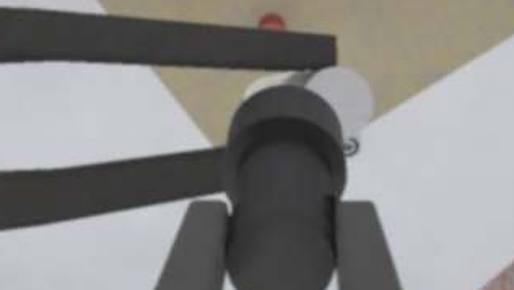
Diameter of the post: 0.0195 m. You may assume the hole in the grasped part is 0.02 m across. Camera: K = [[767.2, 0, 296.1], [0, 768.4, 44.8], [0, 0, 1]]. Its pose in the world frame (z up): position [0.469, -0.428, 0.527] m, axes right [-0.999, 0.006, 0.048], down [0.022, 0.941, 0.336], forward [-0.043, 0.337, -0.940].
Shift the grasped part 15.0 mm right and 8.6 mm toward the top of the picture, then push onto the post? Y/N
No. Tilt the grasped part's rear end 10° right and 22° toward the top of the picture, pivoting on its leading end. Then make that move, and push it straight on.
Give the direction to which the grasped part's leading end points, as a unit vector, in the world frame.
[-0.05, 0.03, -1.00]
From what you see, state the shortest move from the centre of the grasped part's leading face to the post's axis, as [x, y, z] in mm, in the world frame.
[-15.1, -6.7, -5.2]
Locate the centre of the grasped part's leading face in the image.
[285, 137]
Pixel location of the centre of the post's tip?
[337, 103]
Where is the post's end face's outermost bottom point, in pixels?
[337, 140]
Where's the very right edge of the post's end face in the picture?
[373, 103]
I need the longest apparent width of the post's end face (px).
74
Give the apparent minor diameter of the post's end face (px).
71
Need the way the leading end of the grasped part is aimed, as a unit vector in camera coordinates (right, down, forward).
[0.00, -0.30, 0.95]
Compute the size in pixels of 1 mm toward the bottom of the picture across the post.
3.8
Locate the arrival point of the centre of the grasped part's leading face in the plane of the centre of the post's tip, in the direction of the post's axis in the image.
[281, 136]
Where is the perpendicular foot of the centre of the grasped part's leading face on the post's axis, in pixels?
[343, 103]
